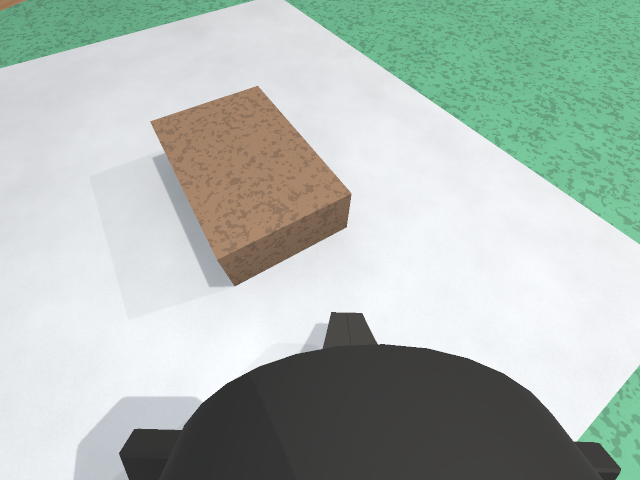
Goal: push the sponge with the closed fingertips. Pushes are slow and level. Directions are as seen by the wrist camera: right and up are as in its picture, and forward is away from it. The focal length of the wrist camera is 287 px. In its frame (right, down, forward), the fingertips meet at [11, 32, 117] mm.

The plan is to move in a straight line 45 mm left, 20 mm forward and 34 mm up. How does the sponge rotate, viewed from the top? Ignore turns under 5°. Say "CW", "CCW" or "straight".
CW

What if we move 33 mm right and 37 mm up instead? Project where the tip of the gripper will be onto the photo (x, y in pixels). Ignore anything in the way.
[427, 227]
